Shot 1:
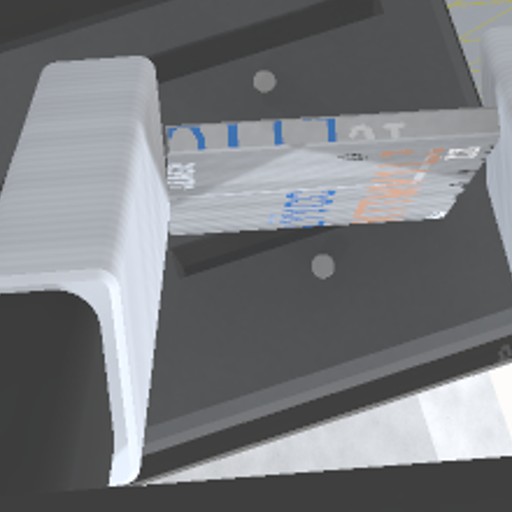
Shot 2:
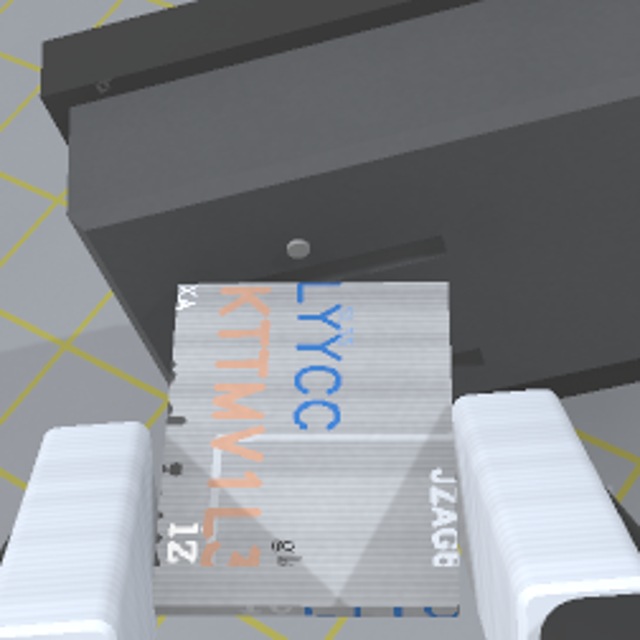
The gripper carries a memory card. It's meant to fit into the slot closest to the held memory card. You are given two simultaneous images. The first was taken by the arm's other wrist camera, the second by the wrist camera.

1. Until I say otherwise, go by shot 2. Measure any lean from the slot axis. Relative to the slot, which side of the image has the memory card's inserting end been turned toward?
Right
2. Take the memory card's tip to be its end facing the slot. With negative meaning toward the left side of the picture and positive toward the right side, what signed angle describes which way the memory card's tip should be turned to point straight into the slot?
-5°
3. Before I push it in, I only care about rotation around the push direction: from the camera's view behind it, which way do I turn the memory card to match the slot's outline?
Counterclockwise
